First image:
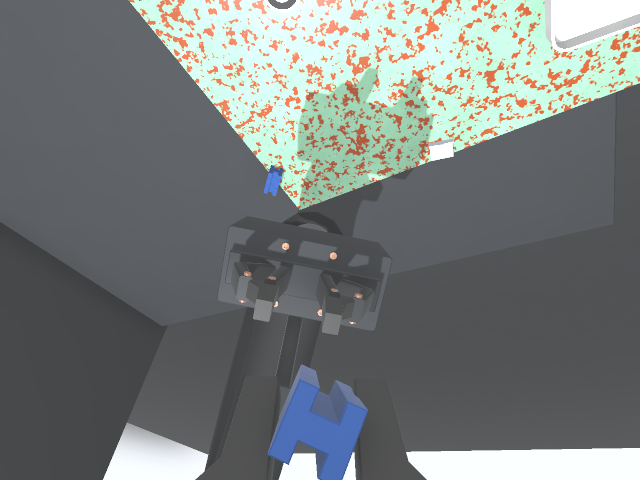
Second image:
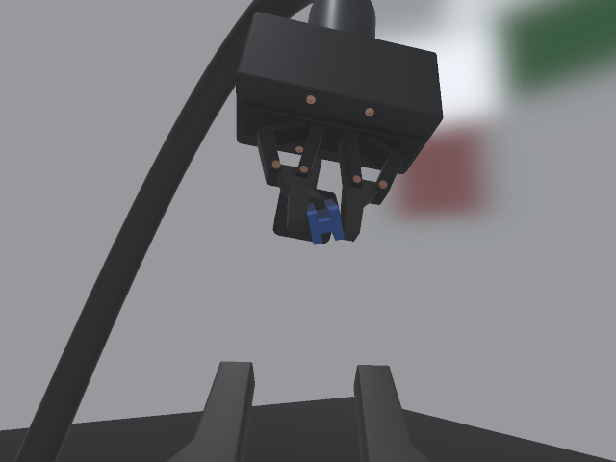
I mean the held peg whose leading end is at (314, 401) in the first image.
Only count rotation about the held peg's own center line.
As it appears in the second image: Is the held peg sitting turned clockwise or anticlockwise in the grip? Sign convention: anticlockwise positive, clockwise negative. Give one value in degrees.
22

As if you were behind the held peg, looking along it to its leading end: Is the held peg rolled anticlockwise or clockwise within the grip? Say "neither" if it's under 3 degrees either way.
Clockwise

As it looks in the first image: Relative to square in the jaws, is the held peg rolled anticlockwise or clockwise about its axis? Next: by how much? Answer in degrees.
22 degrees clockwise

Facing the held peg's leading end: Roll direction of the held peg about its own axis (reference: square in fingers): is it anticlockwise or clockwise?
Anticlockwise

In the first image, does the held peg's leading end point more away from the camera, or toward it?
Away
